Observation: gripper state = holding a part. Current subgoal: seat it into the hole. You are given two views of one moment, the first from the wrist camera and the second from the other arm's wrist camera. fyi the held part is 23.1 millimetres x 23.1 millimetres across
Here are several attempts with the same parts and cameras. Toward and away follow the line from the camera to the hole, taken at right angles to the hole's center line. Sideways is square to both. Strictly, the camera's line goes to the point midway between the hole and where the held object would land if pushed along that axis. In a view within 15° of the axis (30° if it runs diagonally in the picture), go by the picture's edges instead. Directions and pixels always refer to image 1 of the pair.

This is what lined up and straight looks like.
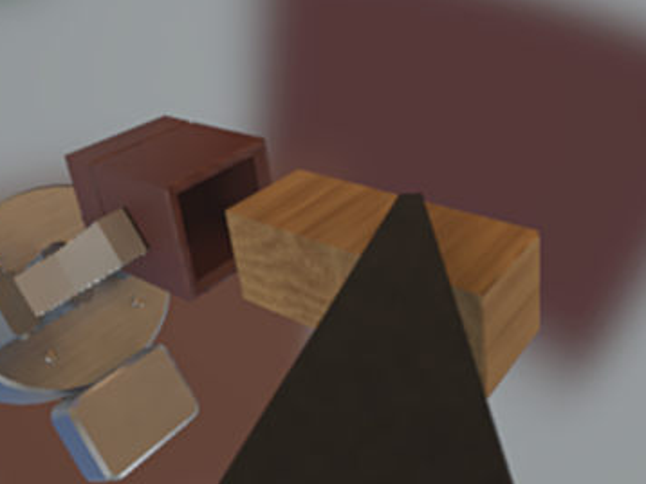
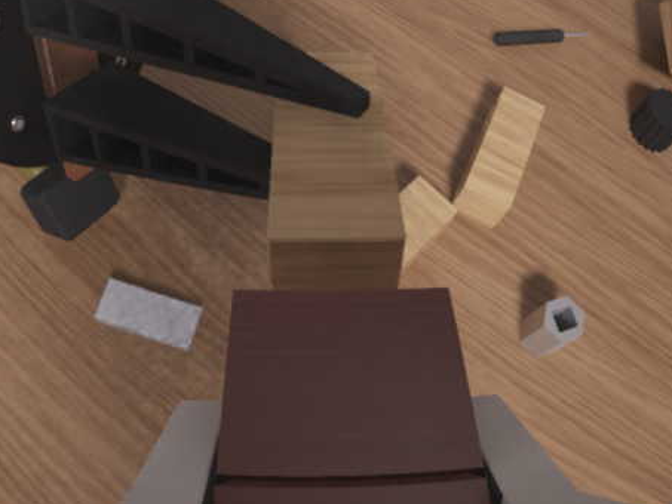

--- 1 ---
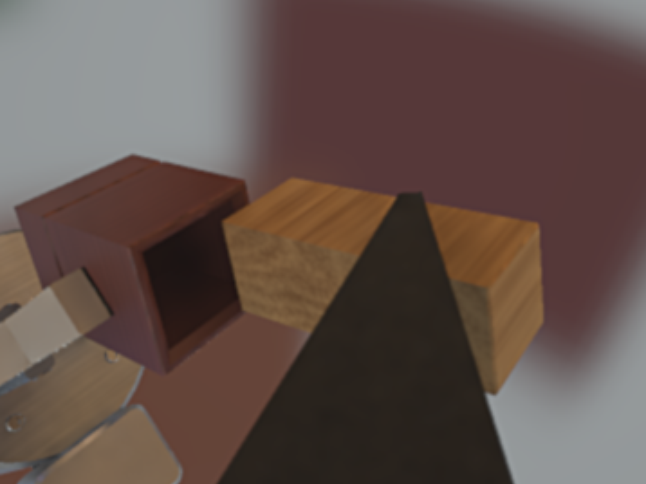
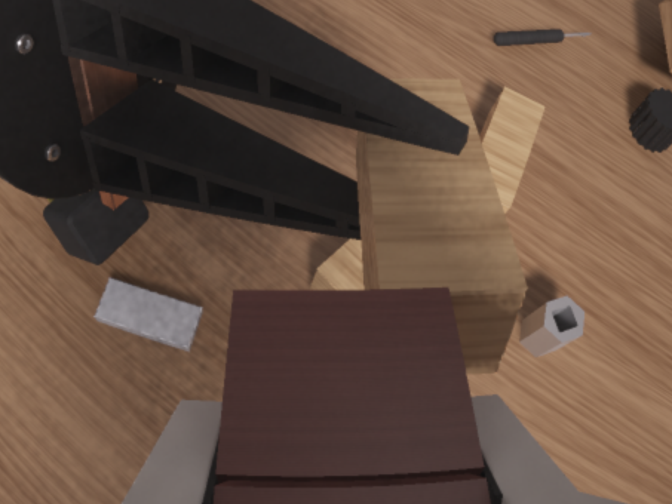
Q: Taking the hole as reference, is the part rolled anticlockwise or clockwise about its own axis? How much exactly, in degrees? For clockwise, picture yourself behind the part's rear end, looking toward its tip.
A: 0°
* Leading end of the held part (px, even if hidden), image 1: (266, 241)
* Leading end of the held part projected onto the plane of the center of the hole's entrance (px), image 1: (265, 241)
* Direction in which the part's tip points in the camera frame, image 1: [-0.84, -0.10, 0.53]

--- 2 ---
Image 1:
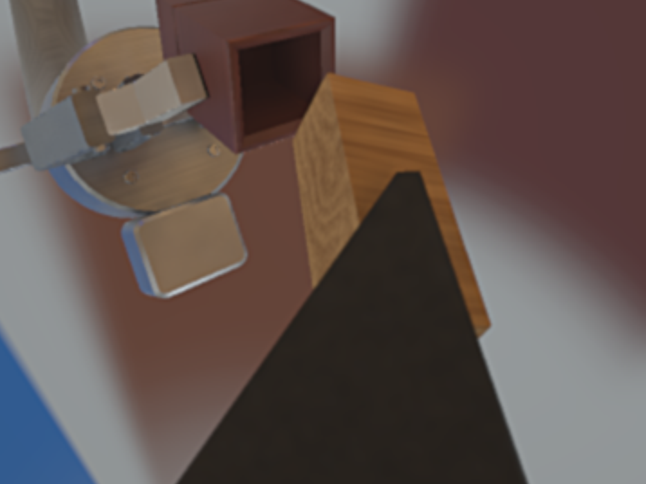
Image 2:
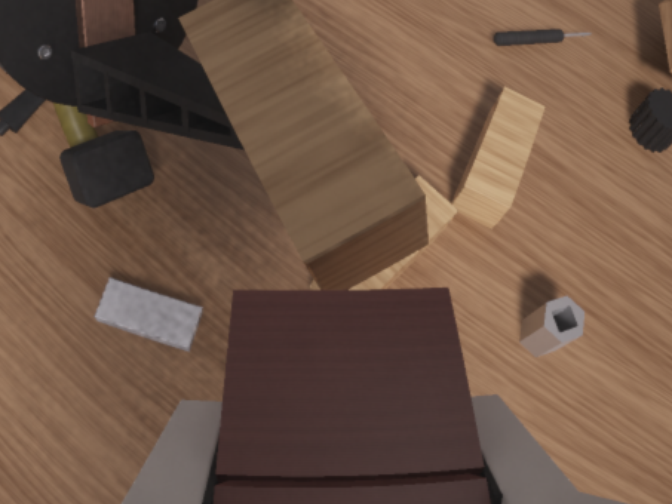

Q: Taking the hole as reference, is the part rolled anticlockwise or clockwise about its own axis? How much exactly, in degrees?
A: Clockwise, 17°
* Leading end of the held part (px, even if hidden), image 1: (352, 115)
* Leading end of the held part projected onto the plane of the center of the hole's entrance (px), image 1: (310, 88)
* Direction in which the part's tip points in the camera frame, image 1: [-0.21, -0.69, 0.69]

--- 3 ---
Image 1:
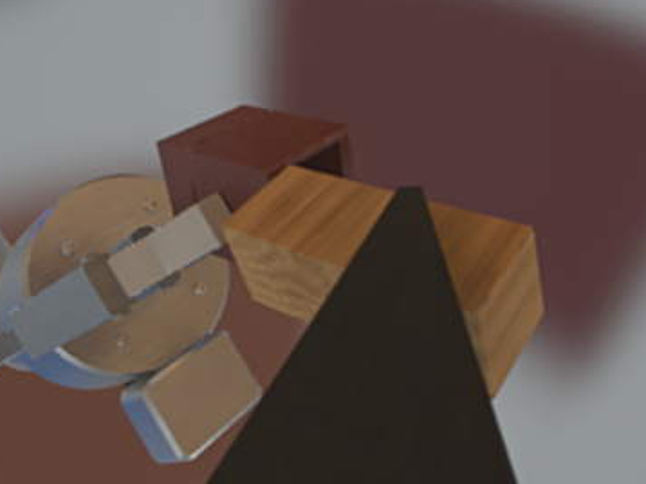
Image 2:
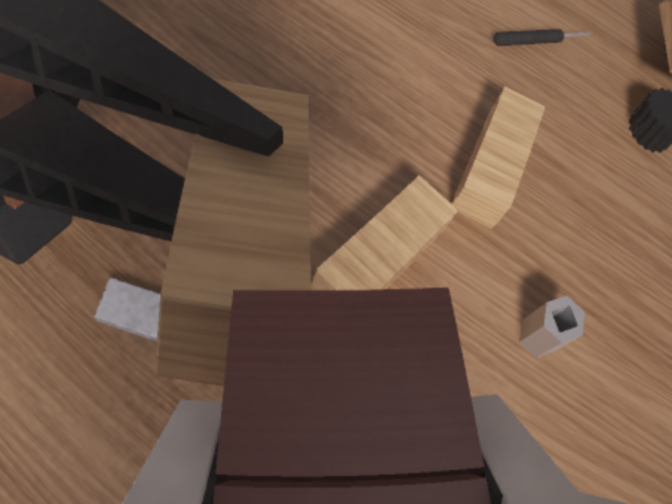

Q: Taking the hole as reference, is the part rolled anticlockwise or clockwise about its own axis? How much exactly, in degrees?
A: Anticlockwise, 12°
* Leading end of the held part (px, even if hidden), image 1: (270, 231)
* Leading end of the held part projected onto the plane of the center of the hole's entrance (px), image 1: (269, 230)
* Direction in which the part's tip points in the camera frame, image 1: [-0.82, -0.15, 0.56]

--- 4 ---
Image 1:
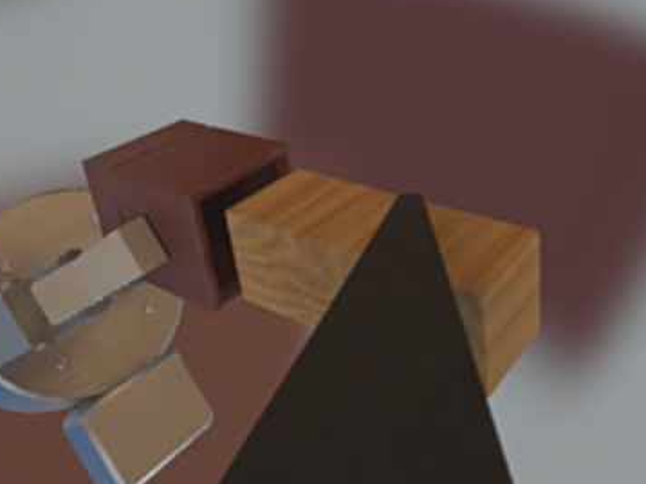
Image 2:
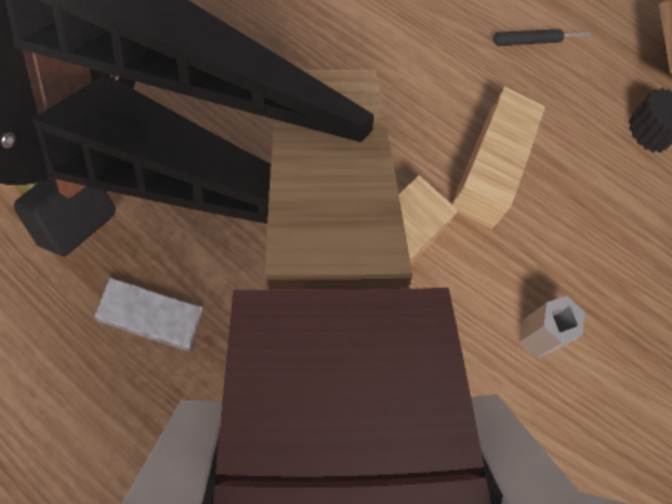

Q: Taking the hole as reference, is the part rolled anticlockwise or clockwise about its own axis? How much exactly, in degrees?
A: 0°
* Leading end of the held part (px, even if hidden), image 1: (270, 231)
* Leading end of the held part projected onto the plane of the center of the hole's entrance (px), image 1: (253, 225)
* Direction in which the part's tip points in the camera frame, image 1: [-0.82, -0.15, 0.56]

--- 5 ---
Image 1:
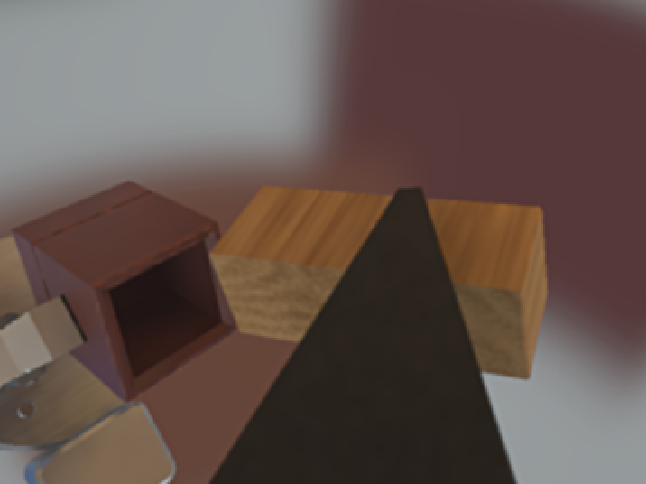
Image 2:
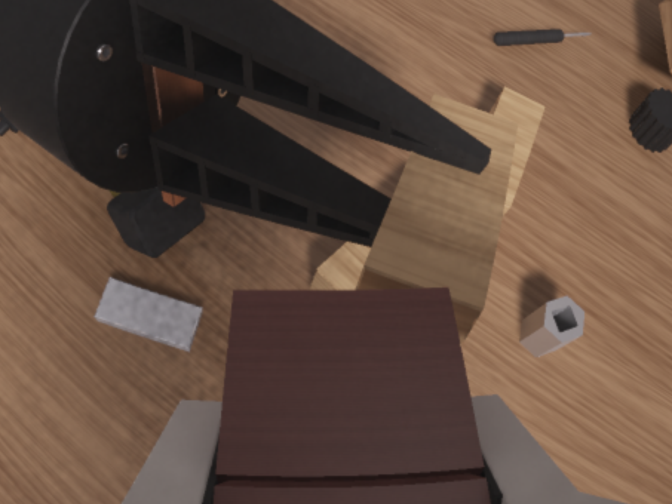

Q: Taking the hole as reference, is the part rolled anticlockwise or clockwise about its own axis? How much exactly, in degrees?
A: Anticlockwise, 10°
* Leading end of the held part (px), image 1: (250, 257)
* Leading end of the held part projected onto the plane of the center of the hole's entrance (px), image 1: (215, 240)
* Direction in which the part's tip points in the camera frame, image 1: [-0.94, -0.03, 0.35]
